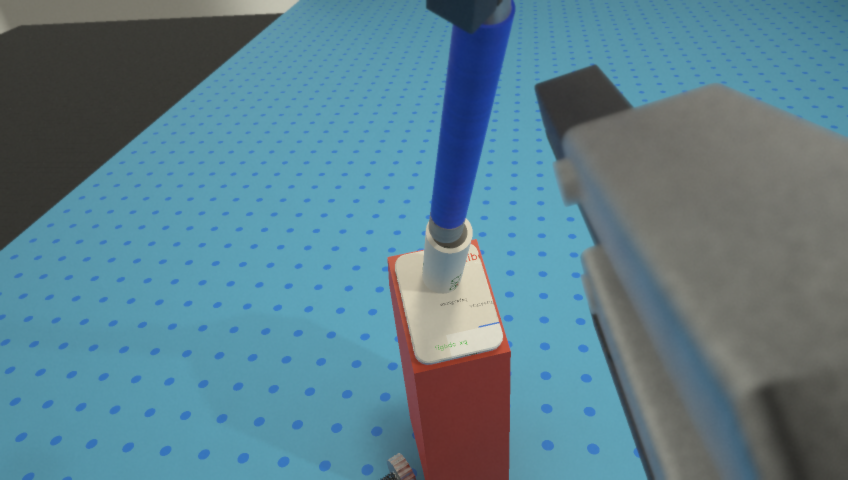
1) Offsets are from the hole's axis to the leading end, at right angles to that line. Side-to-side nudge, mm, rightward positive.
1.7 mm
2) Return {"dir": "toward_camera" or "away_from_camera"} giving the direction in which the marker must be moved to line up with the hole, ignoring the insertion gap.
{"dir": "away_from_camera"}
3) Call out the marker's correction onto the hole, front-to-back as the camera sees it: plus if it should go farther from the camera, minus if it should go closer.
+3.0 mm
